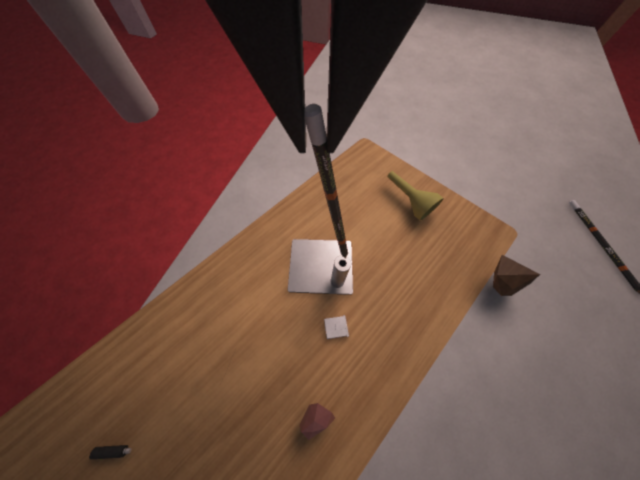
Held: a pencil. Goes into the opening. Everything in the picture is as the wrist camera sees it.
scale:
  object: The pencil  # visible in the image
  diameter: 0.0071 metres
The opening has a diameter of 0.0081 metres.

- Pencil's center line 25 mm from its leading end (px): [343, 247]
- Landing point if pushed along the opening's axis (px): [344, 262]
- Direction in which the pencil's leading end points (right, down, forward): [0.20, 0.44, 0.88]
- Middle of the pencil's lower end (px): [345, 258]
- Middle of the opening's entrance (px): [342, 263]
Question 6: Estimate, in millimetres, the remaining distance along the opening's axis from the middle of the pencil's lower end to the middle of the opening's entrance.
Hard to tell at this size: roughly 7 to 31 mm. A closer look would help.
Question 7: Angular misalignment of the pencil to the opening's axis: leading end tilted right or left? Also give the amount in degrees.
11° right
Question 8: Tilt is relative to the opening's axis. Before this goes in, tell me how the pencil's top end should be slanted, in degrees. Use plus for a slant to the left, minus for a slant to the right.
-11°
